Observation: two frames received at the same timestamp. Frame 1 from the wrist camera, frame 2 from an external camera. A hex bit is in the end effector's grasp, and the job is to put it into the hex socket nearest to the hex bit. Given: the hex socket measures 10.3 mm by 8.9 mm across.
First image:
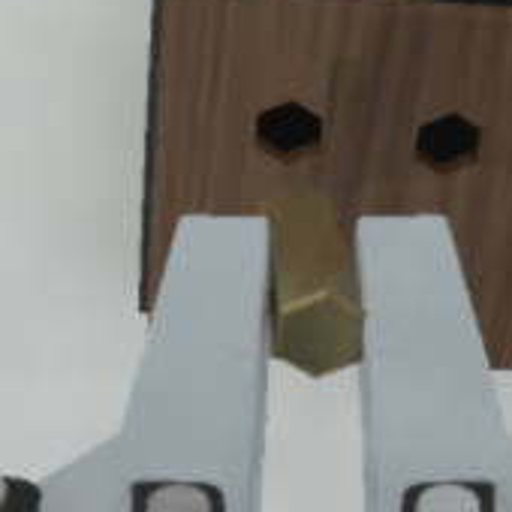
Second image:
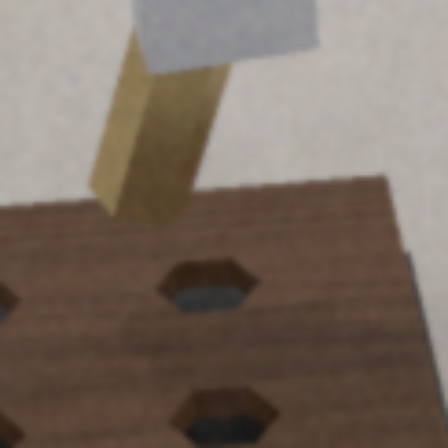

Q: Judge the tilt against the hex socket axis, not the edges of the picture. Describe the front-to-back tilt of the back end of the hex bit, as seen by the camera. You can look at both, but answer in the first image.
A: Leaning toward the camera

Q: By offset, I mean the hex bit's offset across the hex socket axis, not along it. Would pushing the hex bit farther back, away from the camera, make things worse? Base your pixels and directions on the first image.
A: Yes

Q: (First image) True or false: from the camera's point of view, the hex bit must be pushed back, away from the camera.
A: False

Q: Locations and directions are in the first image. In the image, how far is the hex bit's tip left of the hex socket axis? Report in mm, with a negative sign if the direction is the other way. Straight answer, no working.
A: -1

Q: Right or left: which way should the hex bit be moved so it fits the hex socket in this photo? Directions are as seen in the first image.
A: left

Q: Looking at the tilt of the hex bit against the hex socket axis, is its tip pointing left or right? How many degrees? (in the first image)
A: Left, 4°
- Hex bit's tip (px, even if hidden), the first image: (293, 215)
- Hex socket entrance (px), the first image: (288, 132)
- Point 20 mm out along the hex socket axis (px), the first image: (286, 215)
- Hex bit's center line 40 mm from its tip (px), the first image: (319, 329)
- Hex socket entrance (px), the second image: (207, 285)
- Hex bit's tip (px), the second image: (136, 201)
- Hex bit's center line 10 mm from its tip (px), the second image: (162, 112)
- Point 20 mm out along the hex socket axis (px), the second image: (194, 103)
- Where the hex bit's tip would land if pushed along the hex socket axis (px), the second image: (144, 298)
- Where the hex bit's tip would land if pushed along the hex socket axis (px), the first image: (294, 171)
